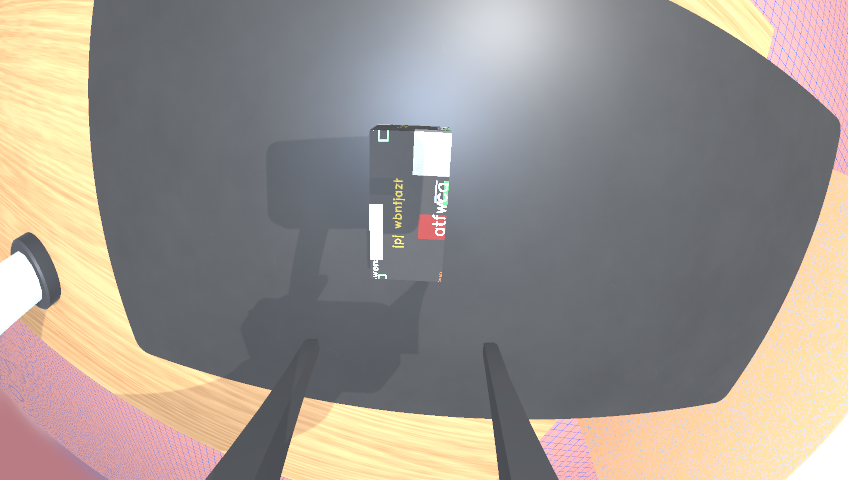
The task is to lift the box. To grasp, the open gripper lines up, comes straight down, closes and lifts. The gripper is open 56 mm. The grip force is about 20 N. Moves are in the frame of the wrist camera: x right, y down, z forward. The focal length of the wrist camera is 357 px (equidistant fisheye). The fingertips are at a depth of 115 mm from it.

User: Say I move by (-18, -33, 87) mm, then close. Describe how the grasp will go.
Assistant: A finger hits the box on the way in.

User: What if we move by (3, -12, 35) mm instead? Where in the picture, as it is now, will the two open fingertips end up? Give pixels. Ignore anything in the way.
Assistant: (346, 295) and (477, 296)

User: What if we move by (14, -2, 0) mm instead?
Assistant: (356, 340) and (522, 341)

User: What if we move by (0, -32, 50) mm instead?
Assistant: (347, 247) and (466, 247)

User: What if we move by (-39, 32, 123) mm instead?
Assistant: (318, 336) and (396, 339)
